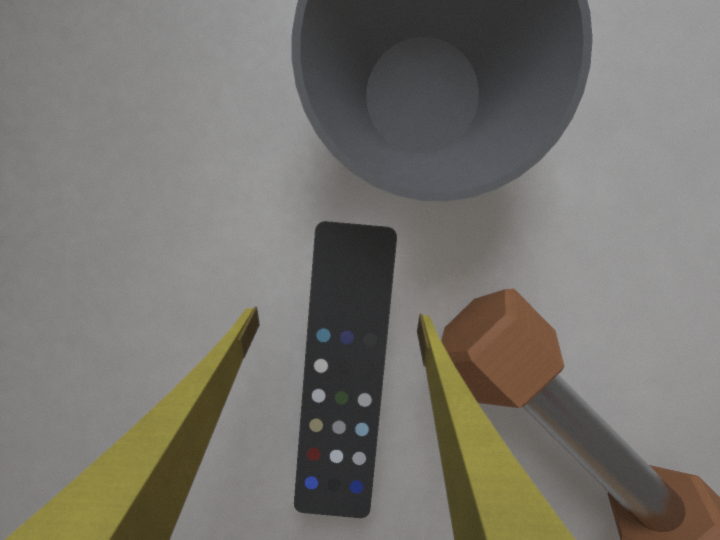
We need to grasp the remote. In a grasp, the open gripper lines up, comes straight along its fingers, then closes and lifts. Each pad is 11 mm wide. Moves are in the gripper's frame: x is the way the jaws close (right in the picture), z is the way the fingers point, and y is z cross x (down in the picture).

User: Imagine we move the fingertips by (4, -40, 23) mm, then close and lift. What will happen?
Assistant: The fingers miss it, and close on air.

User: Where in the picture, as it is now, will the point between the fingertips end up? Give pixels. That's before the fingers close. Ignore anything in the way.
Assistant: (351, 219)

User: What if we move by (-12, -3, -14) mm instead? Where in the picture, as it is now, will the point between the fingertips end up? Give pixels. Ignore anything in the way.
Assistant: (307, 333)

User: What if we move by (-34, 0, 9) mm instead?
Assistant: (270, 304)

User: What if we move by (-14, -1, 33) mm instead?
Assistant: (317, 278)

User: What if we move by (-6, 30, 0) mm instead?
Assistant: (325, 365)
